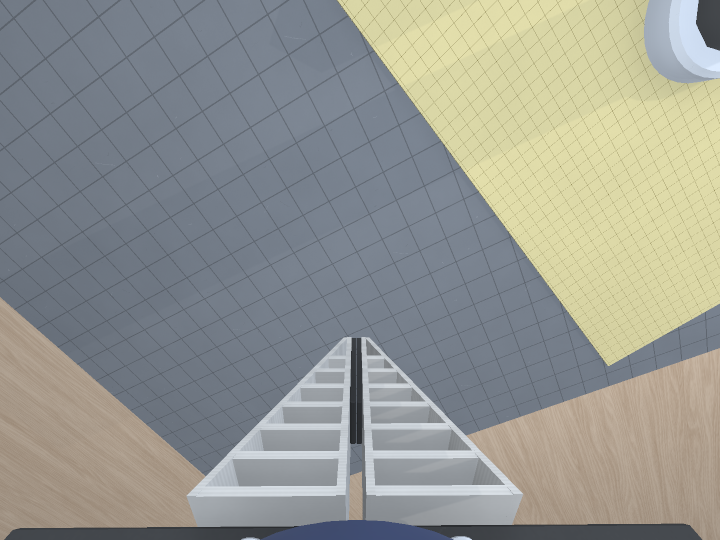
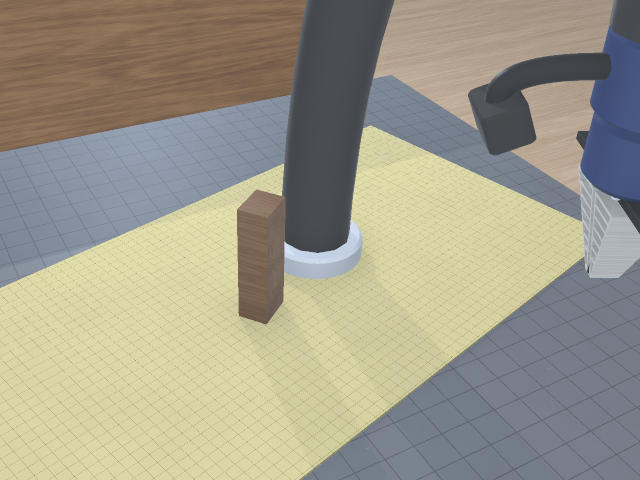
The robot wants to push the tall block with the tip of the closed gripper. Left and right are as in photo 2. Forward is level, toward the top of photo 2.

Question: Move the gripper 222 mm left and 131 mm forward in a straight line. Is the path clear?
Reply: Yes.
